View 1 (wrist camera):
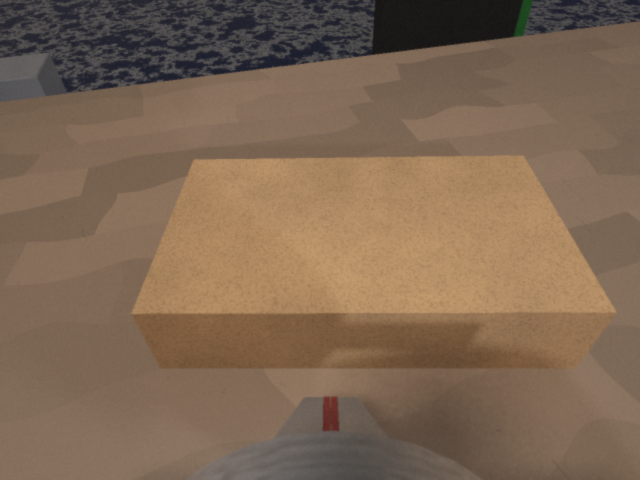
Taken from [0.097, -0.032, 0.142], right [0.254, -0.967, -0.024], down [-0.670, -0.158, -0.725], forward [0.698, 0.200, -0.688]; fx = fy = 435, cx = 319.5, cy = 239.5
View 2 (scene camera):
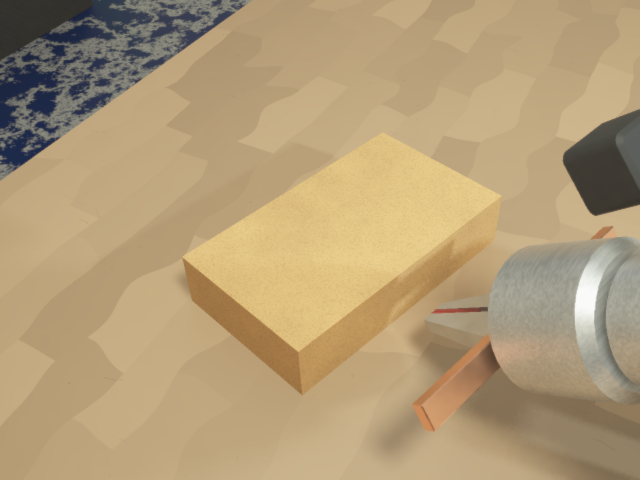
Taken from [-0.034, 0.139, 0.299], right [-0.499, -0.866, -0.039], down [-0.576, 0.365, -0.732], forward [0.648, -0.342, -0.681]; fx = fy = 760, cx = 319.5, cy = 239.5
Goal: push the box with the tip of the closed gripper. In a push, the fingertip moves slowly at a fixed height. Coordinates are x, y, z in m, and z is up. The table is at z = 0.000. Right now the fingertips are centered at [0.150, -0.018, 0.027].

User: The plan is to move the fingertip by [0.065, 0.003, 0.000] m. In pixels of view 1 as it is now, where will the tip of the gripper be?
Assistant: [363, 244]

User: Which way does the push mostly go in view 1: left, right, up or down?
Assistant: up

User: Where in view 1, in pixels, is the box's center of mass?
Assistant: [360, 250]

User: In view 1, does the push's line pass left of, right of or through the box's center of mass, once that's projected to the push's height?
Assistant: Through it

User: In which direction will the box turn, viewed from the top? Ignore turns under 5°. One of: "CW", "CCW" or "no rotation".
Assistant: no rotation

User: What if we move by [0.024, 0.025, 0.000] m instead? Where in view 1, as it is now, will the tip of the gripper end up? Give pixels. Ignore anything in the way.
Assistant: [273, 318]

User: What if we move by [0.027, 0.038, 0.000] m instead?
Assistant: [239, 303]

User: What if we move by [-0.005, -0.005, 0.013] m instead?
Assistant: [344, 407]
